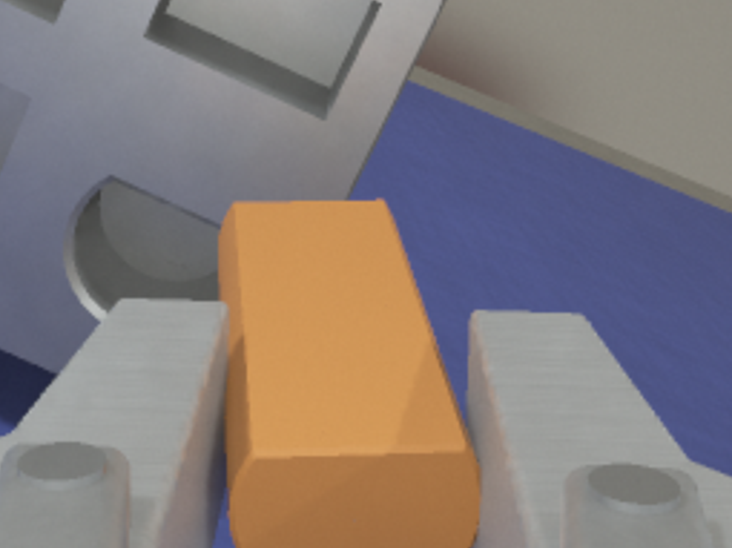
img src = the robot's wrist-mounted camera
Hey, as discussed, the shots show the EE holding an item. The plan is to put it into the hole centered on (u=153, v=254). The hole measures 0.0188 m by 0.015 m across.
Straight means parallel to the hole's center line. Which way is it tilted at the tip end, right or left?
left
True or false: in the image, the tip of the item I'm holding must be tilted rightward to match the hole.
True
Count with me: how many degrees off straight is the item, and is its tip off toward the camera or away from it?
3 degrees, toward the camera.
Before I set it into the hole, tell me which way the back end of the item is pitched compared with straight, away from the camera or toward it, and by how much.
Away from the camera by 3°
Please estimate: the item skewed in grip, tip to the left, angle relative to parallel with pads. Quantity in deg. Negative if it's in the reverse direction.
+7
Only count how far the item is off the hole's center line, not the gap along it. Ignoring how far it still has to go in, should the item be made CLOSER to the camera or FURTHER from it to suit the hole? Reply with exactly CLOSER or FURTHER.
FURTHER
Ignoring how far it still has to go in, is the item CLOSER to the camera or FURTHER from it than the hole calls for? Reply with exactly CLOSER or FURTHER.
CLOSER
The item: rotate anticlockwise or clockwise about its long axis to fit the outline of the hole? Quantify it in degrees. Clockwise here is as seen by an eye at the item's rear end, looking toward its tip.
24° clockwise
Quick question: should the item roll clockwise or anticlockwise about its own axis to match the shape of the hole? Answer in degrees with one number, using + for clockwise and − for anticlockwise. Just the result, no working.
+24
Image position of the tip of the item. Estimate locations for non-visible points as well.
[307, 246]
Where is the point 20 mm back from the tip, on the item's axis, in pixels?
[327, 349]
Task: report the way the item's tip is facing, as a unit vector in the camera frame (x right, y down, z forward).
[-0.07, -0.32, 0.95]
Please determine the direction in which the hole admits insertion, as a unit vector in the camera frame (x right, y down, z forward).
[0.06, -0.22, 0.97]
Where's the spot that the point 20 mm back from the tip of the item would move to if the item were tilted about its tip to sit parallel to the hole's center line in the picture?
[296, 327]
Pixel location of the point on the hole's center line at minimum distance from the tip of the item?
[128, 309]
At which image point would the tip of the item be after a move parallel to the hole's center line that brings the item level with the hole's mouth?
[314, 197]
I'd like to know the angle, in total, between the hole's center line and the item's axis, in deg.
10
